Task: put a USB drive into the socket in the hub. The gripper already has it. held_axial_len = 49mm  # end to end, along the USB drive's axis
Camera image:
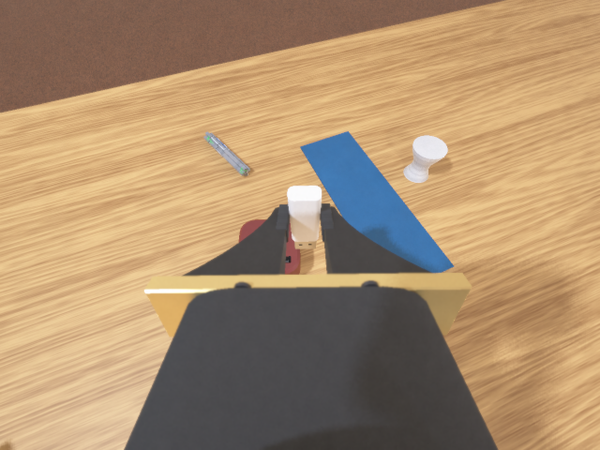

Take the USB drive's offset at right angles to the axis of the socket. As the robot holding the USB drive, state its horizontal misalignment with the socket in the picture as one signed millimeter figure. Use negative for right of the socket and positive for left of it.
-15.5 mm
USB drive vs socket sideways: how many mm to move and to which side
15.5 mm, left
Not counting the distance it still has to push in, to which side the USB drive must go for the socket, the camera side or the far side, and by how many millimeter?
To the far side, 2.3 mm.
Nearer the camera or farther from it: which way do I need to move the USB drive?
Farther from it.
